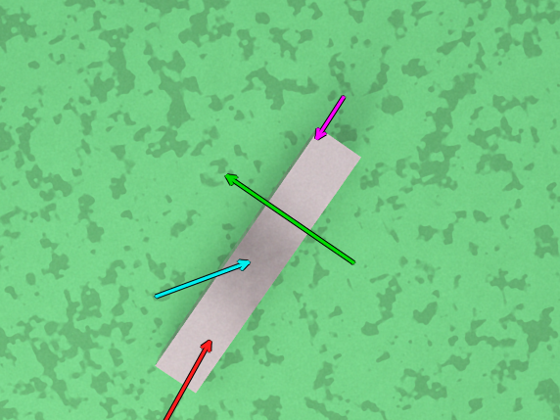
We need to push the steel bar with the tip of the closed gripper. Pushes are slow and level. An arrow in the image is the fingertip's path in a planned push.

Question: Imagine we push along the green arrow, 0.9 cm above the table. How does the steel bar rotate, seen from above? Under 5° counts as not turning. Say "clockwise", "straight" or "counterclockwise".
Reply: counterclockwise

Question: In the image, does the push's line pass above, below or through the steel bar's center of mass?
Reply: Above it

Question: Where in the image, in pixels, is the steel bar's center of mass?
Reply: (255, 260)

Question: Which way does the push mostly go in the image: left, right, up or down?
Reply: left

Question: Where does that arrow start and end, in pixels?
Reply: From (353, 262) to (227, 176)
